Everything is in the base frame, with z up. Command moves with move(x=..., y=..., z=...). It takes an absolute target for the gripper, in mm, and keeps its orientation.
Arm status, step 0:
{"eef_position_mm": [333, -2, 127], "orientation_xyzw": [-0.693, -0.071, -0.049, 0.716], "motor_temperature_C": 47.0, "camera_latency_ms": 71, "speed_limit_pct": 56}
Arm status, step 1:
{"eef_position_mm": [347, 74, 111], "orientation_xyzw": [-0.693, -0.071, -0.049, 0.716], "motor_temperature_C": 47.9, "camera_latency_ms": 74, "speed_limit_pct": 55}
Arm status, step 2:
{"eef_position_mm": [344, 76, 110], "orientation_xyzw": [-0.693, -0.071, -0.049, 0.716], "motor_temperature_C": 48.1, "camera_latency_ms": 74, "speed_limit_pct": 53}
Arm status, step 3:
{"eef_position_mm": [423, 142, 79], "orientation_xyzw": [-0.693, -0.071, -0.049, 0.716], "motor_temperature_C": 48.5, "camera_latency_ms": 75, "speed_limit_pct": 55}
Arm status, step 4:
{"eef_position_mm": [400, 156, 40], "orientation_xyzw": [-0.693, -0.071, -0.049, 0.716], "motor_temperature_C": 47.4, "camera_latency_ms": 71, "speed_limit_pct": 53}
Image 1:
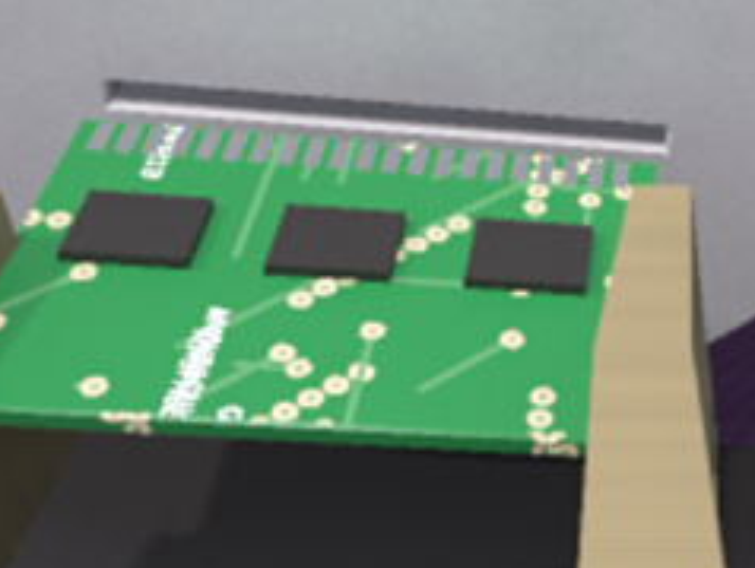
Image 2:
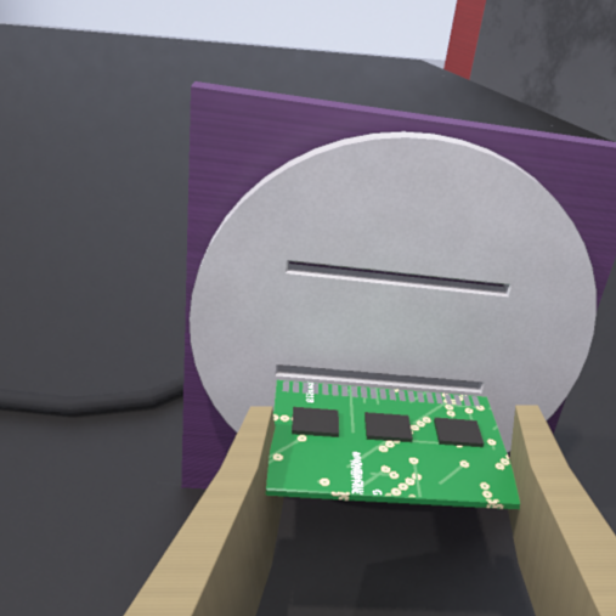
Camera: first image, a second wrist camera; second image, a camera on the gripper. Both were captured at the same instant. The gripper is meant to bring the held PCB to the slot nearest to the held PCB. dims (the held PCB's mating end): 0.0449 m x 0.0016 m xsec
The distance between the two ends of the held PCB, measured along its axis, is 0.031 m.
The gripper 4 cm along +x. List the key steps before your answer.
Now at [400, 156, 40]
Move by [40, 0, 0]
x: 400 + 40 = 440
y: 156 + 0 = 156
z: 40 + 0 = 40
Answer: move(x=440, y=156, z=40)
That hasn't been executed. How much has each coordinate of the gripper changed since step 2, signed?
[56, 80, -70]
